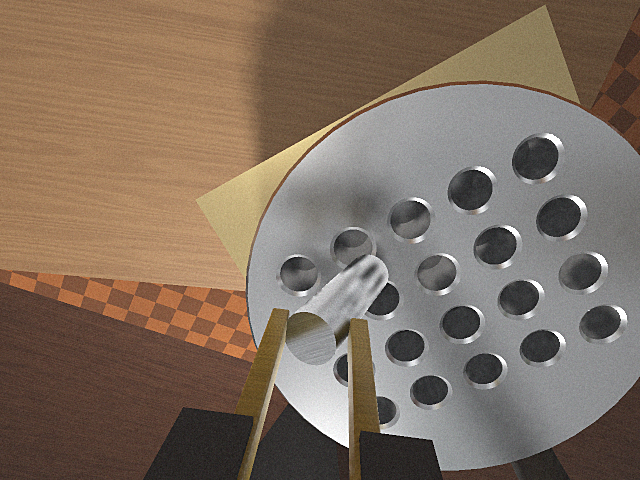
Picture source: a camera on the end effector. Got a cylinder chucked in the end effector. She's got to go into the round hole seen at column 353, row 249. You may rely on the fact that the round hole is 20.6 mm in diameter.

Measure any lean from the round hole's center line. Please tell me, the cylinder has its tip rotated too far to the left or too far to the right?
Too far to the right.
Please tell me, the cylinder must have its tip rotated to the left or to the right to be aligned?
To the left.
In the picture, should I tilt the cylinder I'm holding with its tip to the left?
Yes
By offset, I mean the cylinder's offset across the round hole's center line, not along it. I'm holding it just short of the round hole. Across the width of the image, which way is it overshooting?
To the right.
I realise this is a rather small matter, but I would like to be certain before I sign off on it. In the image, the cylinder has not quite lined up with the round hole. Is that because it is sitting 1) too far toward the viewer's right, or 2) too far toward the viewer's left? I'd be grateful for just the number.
1
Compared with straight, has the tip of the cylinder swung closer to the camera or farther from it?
farther
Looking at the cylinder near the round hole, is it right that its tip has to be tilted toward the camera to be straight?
Yes
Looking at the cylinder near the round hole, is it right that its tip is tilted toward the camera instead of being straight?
No
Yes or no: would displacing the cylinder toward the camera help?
Yes
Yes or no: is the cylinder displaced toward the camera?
No
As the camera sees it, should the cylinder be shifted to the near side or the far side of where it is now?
the near side
